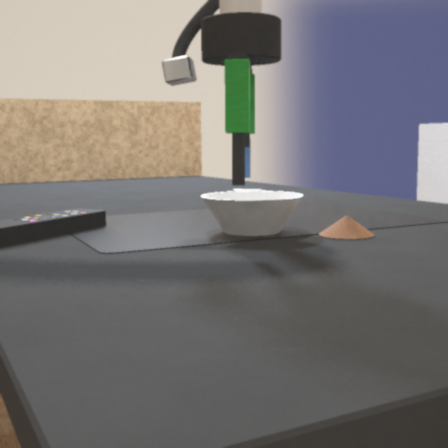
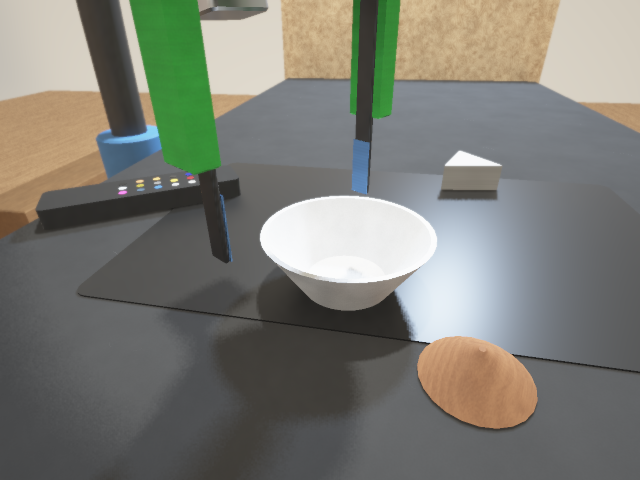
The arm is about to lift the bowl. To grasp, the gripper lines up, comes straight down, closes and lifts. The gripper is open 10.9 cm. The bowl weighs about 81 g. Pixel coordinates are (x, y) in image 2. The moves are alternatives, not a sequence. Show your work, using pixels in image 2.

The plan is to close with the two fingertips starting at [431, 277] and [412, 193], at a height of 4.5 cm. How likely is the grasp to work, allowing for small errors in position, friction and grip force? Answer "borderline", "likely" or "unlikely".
Way in: clear.
Between the pads: nothing. They close 0.4 cm short of it.
Answer: unlikely

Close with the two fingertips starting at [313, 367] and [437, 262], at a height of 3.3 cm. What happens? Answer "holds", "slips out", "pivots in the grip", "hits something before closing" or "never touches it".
Way in: a finger hits the bowl at [434, 249].
Answer: hits something before closing
